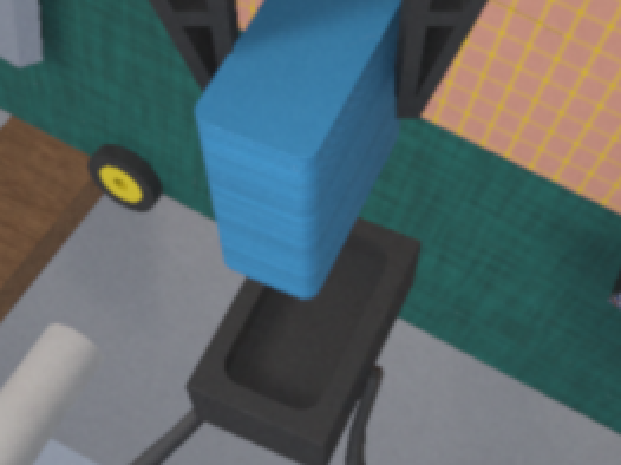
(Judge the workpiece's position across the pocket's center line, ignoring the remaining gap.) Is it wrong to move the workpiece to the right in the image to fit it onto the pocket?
Yes

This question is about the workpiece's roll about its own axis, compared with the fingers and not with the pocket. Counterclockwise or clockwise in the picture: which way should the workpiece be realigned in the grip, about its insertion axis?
counterclockwise

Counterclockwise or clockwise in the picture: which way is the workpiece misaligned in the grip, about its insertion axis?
clockwise

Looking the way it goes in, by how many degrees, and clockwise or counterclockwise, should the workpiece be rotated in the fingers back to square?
It should be rotated 24.6° counterclockwise back to square.
